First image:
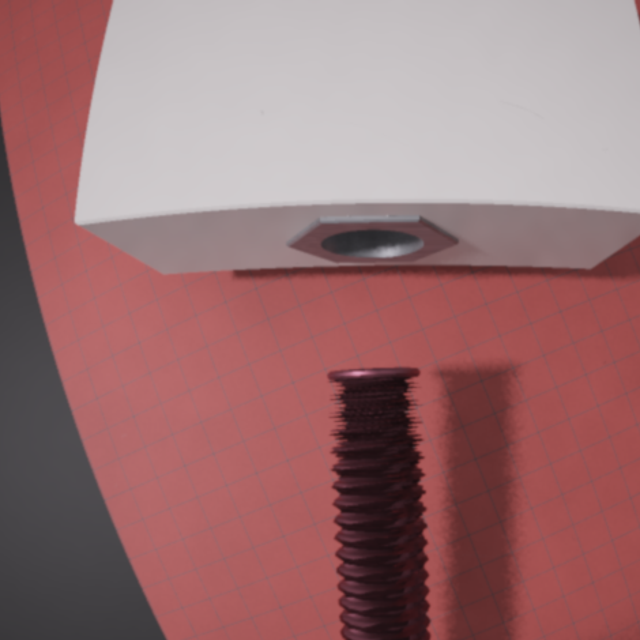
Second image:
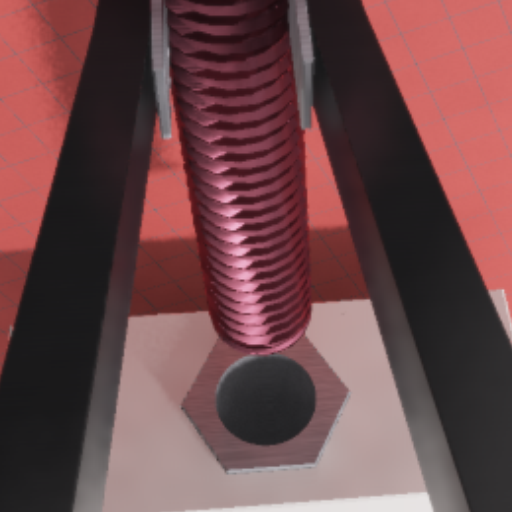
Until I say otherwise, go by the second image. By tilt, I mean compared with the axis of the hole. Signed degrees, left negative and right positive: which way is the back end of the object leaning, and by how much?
-1.9°
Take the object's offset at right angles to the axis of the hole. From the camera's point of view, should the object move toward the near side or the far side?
Toward the near side.
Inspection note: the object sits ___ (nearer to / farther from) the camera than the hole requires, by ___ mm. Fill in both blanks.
Farther from, 5.3 mm
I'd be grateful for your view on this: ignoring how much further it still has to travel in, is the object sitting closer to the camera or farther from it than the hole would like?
farther
